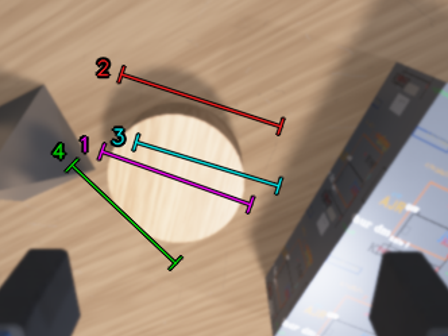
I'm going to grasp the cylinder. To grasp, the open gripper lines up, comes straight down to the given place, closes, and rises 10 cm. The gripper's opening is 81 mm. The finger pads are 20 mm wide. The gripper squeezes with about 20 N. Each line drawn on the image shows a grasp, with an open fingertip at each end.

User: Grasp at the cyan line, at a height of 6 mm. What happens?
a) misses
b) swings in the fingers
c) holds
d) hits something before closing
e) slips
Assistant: d
